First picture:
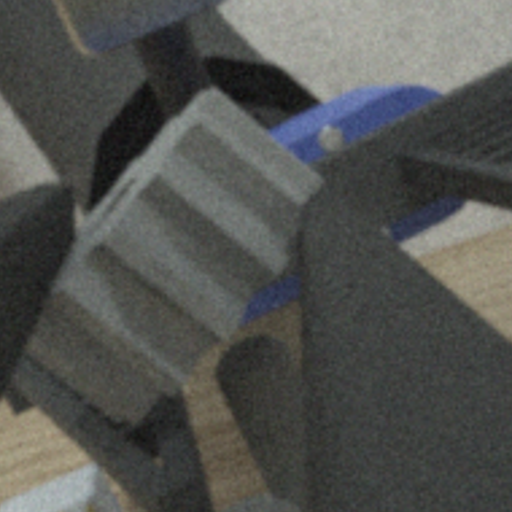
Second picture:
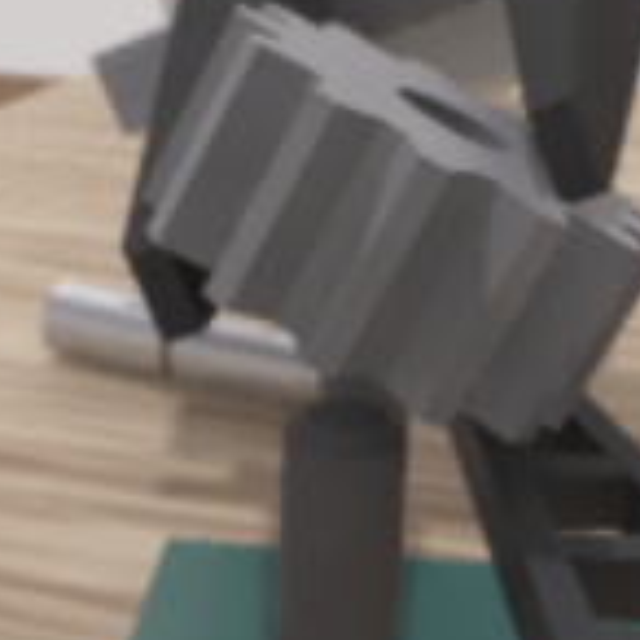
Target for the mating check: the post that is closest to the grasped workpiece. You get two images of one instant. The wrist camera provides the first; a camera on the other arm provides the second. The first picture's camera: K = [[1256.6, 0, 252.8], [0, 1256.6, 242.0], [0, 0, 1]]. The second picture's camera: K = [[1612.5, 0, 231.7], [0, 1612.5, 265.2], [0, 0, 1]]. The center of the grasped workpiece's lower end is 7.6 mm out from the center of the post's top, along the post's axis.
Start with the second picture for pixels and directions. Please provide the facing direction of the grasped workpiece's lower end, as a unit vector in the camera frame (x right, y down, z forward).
[-0.45, 0.84, 0.30]
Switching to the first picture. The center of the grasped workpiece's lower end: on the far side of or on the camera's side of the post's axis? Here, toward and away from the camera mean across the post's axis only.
Camera's side
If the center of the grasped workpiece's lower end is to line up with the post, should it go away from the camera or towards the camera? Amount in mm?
3.3 mm away
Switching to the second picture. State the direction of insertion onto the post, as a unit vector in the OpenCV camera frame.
[-0.02, 0.96, 0.29]
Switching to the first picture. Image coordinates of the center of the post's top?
[244, 347]
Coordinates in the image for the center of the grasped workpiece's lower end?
[217, 298]
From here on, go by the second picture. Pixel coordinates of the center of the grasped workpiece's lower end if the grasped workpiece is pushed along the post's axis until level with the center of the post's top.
[348, 397]
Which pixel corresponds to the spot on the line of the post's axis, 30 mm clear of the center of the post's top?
[365, 7]
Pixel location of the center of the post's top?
[346, 414]
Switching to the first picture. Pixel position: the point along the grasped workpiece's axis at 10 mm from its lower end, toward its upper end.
[148, 242]
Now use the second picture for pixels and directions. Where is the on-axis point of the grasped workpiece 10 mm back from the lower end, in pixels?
[417, 187]
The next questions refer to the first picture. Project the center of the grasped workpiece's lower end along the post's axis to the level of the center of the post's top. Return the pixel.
[244, 356]
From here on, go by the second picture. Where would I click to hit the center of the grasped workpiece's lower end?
[352, 302]
